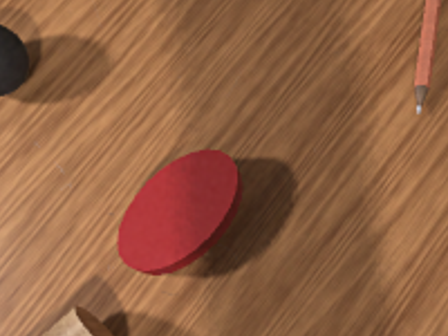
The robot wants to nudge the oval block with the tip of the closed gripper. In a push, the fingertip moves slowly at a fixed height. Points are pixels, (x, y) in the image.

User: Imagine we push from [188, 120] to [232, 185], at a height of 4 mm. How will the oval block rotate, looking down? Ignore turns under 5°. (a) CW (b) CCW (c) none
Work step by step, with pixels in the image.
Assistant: In the image, it goes mostly down.
The center of mass is at [182, 212].
The push's line passes right of the center of mass.
Pushing down, right of the center of mass, turns it clockwise.
Answer: a
